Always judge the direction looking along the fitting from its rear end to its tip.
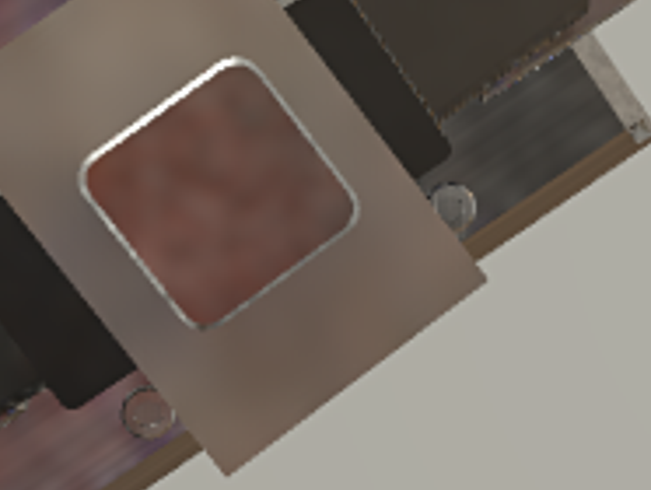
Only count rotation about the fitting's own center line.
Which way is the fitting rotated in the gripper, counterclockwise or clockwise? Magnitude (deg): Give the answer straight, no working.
2° clockwise

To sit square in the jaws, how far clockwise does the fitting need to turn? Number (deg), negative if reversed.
-2
